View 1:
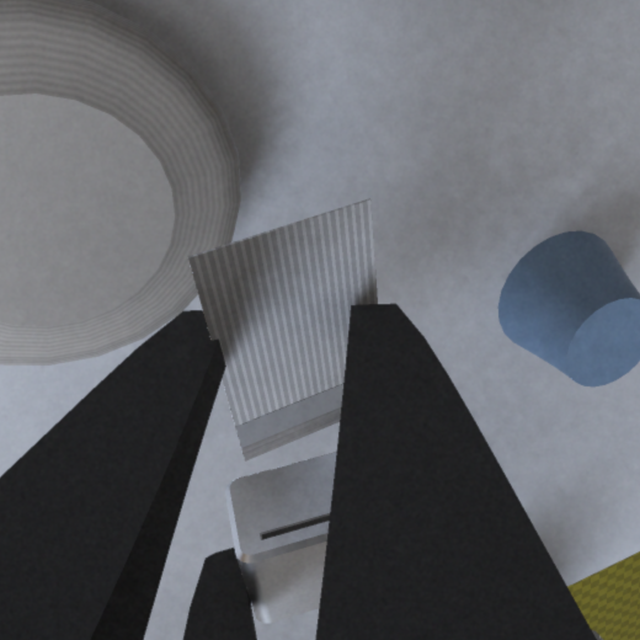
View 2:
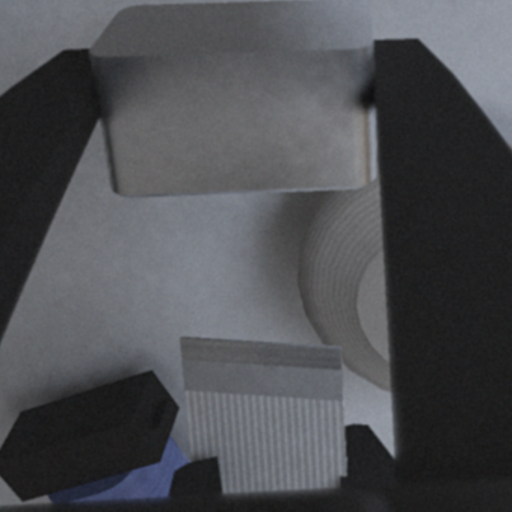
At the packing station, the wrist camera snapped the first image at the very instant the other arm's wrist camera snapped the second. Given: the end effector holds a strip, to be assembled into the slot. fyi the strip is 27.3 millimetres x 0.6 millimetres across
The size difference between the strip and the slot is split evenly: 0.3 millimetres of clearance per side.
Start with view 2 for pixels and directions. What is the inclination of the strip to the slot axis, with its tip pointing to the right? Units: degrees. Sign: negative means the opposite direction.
1
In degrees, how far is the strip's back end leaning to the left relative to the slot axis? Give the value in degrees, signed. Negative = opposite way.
1
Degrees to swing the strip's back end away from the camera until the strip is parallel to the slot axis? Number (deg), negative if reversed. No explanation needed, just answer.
6
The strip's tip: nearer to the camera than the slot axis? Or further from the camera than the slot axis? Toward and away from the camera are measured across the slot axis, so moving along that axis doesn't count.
nearer
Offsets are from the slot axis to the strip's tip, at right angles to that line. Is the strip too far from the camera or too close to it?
Too close to the camera, by 2.7 mm.
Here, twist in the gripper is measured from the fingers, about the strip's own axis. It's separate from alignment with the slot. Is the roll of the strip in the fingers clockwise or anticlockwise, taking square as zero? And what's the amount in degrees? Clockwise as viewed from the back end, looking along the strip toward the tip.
anticlockwise, 26°
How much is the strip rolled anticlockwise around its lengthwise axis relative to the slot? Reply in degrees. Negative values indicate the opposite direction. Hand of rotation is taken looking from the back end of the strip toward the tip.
10
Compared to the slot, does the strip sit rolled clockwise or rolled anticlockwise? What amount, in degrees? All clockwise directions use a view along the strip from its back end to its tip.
anticlockwise, 10°
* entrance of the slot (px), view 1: [329, 516]
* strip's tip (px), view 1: [316, 429]
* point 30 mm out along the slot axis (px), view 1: [310, 416]
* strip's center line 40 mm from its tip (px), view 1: [289, 267]
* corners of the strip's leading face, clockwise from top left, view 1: [246, 457], [380, 401], [382, 404], [248, 460]
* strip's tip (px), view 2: [259, 342]
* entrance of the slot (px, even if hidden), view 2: [250, 180]
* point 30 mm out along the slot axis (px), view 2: [263, 336]
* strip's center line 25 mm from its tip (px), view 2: [268, 469]
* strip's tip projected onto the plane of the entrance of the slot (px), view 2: [246, 190]
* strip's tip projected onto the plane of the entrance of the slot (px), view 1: [334, 526]
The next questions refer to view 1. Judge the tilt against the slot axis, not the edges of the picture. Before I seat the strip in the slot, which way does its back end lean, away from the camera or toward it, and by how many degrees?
Toward the camera, by 6 degrees.
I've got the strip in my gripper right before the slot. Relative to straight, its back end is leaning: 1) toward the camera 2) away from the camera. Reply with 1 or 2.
1
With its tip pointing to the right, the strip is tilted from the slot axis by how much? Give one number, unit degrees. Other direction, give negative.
-1
